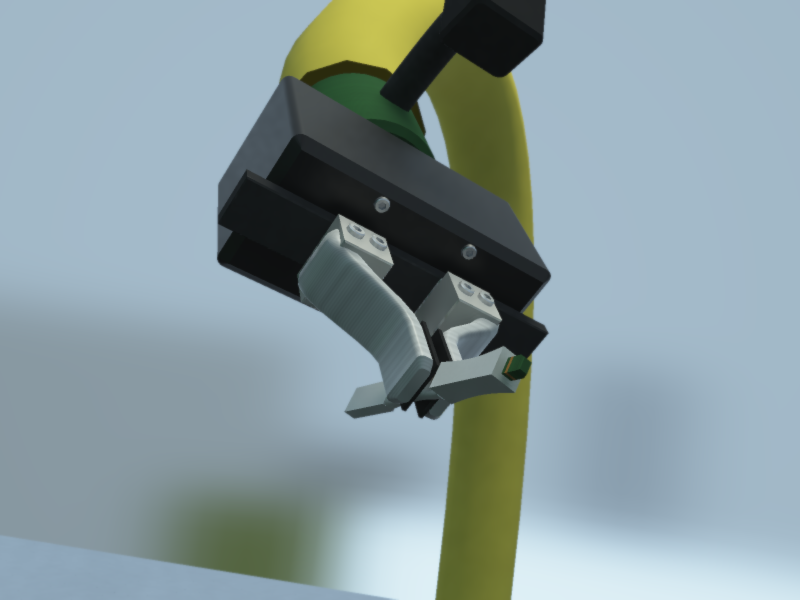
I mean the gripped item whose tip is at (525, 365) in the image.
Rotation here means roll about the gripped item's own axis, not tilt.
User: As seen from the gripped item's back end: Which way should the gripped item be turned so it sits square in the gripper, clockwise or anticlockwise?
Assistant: clockwise

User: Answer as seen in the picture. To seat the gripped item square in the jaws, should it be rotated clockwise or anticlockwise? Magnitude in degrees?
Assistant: anticlockwise, 12°
